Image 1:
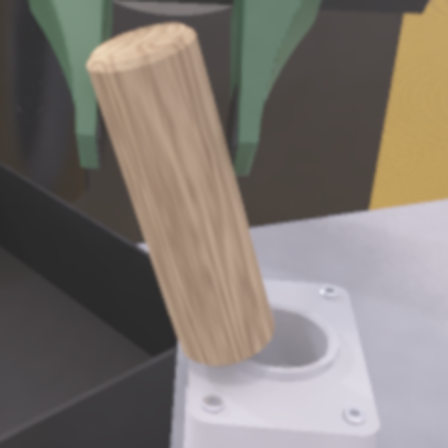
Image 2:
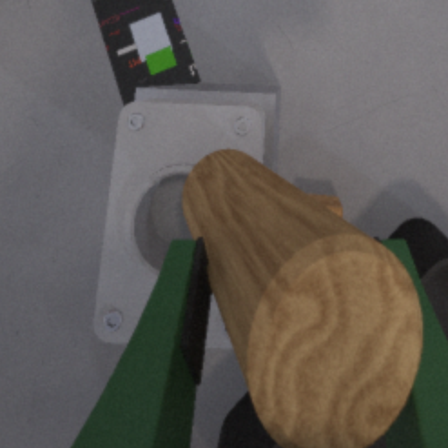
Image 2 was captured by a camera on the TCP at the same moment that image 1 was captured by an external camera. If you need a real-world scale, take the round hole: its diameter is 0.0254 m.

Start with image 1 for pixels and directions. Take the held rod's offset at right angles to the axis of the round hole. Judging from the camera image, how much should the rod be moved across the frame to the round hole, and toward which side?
11.3 mm toward the right

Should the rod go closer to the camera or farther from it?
Farther

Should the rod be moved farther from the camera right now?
Yes

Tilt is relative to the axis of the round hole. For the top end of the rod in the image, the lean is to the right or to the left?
left

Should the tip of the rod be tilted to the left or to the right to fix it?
The tip should be tilted to the left.
